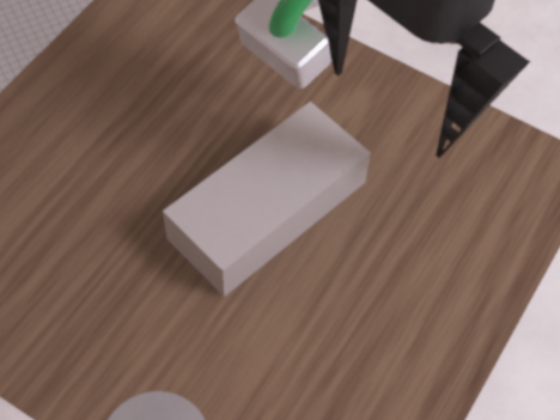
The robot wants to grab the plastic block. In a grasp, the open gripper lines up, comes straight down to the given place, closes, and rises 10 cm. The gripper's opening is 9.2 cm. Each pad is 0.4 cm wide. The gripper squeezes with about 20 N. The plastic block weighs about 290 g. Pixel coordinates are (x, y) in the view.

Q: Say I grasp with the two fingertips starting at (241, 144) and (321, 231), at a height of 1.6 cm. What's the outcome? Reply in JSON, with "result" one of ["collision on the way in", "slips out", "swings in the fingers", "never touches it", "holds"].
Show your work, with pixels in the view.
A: Way in: clear.
The fingers overlap it by 2.3 cm from their tips.
Width at the pads: 6.1 cm
Once gripped, the pads press on it about 5° from head-on.
Weight: about 290 g
Center of mass: (268, 196), 1.3 cm horizontally from the middle of where it's gripped
The pads can hold that.
Answer: {"result": "holds"}
